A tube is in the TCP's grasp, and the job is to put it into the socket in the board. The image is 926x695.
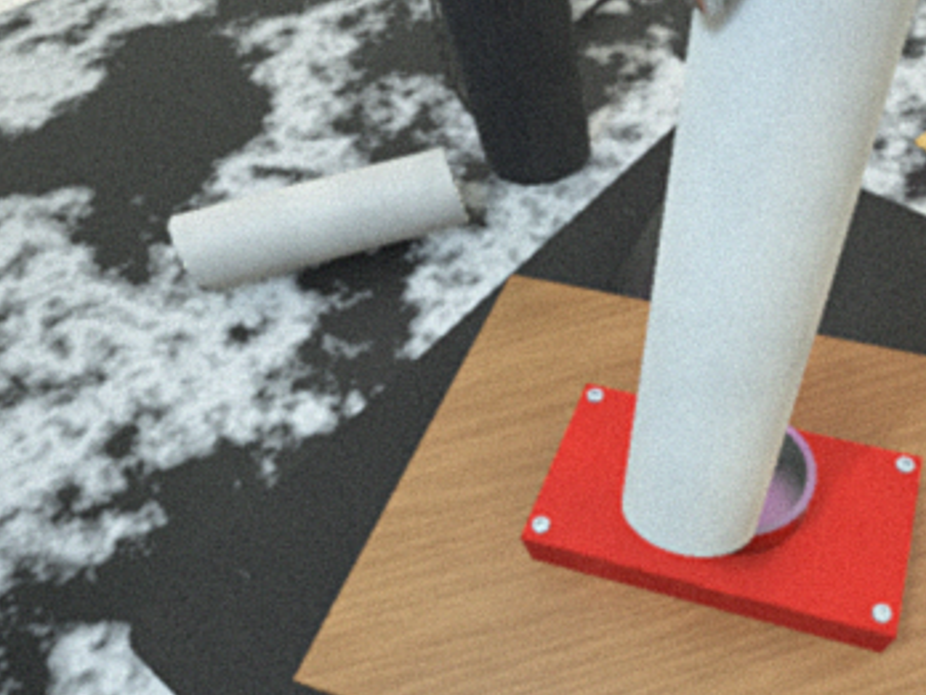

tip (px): (689,509)
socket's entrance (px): (743,469)
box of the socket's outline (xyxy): [680, 417, 807, 526]
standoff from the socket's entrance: 8.9 mm
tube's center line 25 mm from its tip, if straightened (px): (688,464)
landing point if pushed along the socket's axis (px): (690,523)
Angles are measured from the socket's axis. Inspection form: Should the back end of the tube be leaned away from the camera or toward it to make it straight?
The back end should be leaned 26° toward the camera.
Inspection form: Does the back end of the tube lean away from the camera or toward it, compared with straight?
The back end leans 26° away from the camera.
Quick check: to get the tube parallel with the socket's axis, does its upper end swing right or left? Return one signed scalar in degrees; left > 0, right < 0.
9
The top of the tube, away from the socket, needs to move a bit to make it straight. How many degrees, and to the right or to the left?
9° to the left
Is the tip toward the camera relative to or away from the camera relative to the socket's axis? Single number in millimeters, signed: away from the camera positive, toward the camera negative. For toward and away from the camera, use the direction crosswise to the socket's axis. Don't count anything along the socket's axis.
-18.6
